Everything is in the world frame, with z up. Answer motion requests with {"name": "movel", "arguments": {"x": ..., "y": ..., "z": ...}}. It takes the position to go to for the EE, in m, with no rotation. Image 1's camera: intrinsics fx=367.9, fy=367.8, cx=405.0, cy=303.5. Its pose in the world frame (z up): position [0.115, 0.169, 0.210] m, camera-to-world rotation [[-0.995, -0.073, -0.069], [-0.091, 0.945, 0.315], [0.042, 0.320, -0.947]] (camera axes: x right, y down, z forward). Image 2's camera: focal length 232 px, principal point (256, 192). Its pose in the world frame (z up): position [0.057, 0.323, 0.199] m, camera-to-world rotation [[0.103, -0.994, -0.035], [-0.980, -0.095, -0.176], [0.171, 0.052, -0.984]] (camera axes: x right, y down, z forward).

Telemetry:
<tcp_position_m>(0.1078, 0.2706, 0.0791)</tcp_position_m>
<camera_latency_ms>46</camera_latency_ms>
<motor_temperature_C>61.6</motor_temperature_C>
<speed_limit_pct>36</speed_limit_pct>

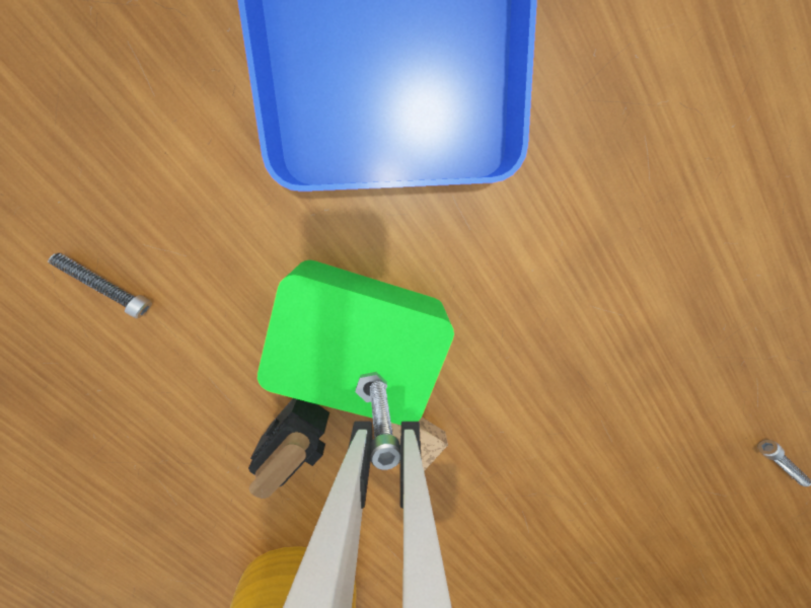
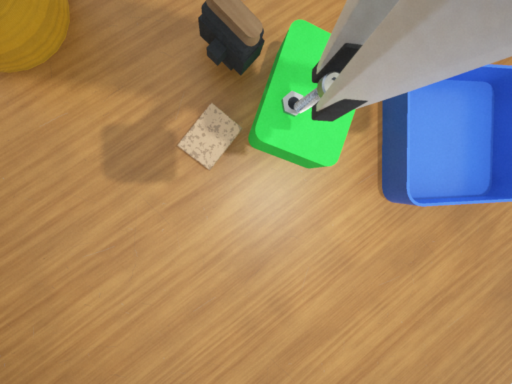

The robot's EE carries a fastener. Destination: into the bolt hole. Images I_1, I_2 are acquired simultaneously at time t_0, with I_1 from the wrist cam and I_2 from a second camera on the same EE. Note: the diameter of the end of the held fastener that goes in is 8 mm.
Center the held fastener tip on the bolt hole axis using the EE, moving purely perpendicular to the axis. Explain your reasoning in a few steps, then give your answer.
Now at (0.1078, 0.2706, 0.0791)
Move by (0.0033, 0.0030, 0.0000)
x: 0.1078 + 0.0033 = 0.1111
y: 0.2706 + 0.0030 = 0.2736
z: 0.0791 + 0.0000 = 0.0791
Answer: {"name": "movel", "arguments": {"x": 0.1111, "y": 0.2736, "z": 0.0791}}
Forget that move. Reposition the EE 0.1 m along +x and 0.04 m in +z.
{"name": "movel", "arguments": {"x": 0.2078, "y": 0.2706, "z": 0.1191}}
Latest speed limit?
36%
